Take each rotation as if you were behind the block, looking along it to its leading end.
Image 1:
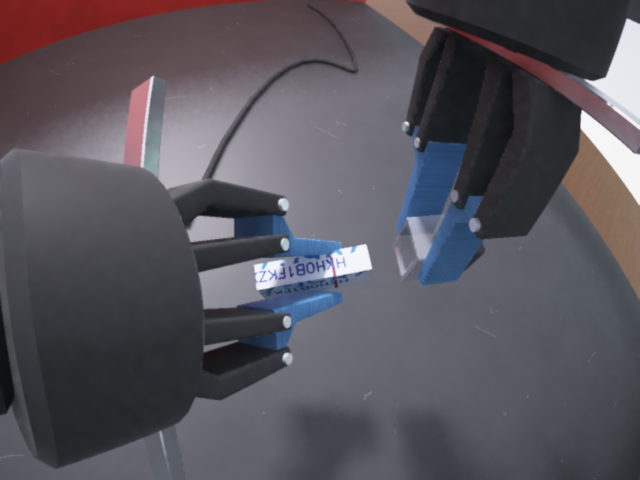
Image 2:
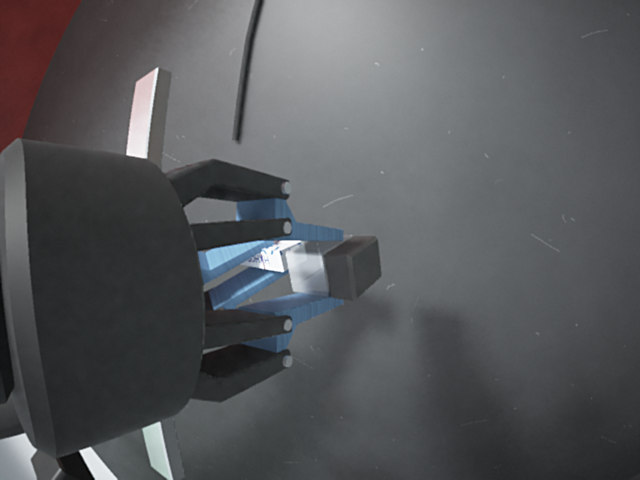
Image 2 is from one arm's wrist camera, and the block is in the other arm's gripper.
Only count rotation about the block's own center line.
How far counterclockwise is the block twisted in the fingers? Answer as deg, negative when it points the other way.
24.0
